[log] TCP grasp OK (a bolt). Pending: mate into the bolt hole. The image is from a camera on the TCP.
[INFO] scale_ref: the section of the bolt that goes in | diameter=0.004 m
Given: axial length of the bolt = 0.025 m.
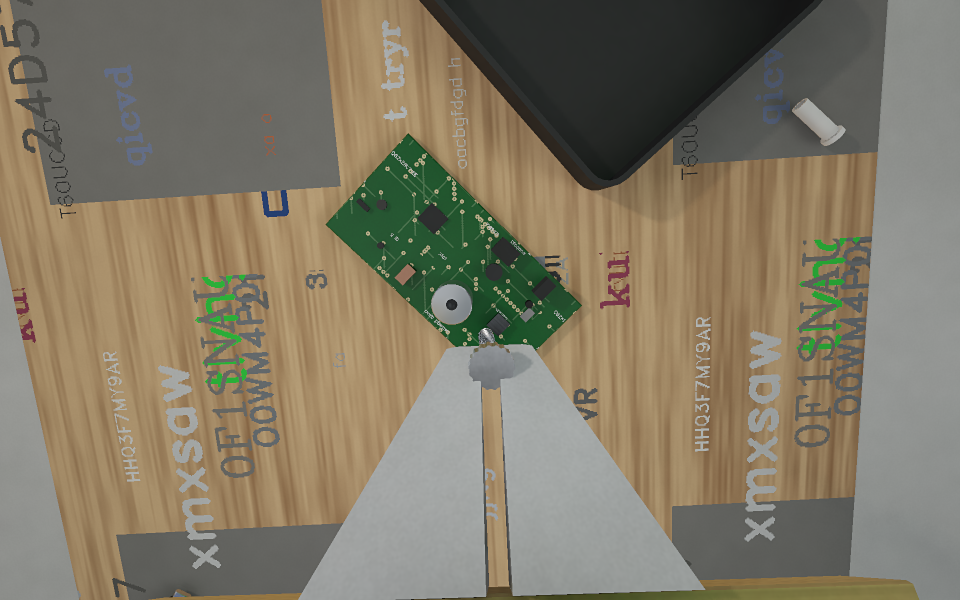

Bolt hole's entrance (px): (451, 304)
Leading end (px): (485, 335)
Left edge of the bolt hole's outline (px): (445, 304)
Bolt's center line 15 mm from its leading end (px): (489, 353)
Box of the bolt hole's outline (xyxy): [445, 299, 457, 310]
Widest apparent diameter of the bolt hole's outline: 11 px
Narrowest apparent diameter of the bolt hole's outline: 11 px
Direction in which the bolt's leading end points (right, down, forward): [-0.04, -0.19, 0.98]
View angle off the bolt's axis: 15 degrees

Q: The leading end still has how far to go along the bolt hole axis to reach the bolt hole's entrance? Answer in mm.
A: Hard to tell from nearly end-on: about 69 to 90 mm. A look from the side would settle it.
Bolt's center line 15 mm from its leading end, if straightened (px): (486, 350)
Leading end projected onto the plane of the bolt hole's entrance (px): (485, 290)

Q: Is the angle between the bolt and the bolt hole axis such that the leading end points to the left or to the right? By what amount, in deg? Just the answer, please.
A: 3 degrees left

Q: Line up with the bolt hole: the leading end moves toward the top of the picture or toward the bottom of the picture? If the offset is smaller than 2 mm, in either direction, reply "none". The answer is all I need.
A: Down
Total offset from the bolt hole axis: 15.5 mm
